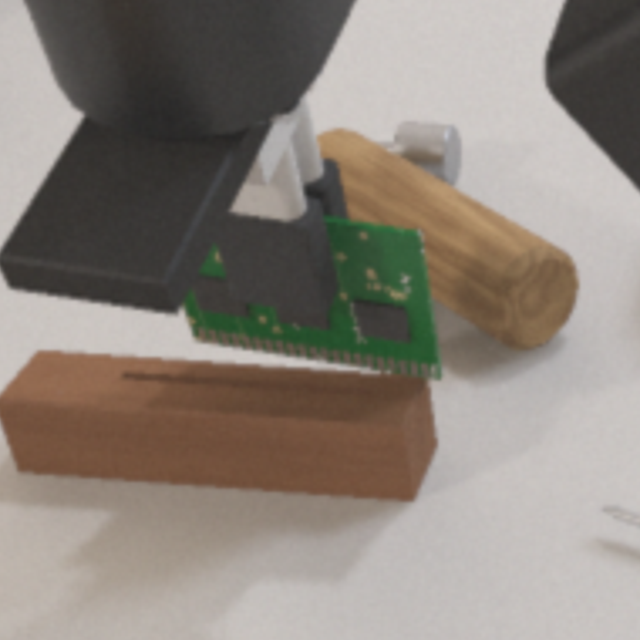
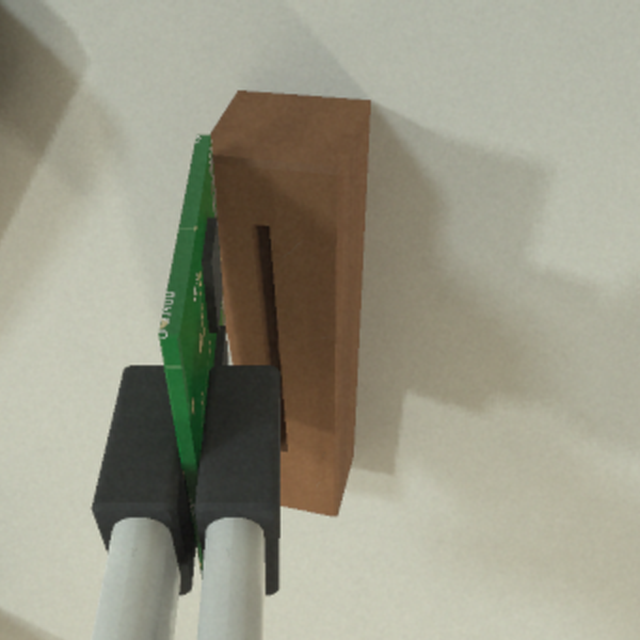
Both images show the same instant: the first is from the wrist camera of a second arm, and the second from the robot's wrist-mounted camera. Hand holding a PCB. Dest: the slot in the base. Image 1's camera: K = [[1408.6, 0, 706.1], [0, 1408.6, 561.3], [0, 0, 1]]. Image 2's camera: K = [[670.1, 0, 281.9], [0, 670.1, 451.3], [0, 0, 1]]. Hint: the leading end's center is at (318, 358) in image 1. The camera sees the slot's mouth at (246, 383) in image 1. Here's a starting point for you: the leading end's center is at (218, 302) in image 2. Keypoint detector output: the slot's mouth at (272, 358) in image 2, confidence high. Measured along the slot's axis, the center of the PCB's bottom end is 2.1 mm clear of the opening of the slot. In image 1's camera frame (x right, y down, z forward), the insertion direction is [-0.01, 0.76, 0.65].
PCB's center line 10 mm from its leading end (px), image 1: (308, 319)
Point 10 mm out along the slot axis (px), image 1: (235, 334)
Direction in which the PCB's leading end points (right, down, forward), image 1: [-0.06, 0.55, 0.83]
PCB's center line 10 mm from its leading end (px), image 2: (213, 351)
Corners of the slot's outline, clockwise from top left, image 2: (251, 223), (269, 226), (288, 452), (275, 450)
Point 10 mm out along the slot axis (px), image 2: (253, 409)
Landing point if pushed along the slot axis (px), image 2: (223, 292)
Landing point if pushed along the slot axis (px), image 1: (320, 368)

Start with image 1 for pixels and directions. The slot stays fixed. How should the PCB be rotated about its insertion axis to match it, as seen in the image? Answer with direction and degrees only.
counterclockwise 3 degrees

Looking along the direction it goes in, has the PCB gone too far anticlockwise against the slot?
No

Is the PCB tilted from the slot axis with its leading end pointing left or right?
Right

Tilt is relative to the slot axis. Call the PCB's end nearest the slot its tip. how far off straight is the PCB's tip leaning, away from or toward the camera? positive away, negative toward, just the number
+16°

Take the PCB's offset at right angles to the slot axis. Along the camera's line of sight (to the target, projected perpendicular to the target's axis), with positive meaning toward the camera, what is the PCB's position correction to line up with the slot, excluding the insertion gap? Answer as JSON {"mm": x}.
{"mm": 1}

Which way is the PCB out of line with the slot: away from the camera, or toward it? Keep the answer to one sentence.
It is out of line away from the camera.
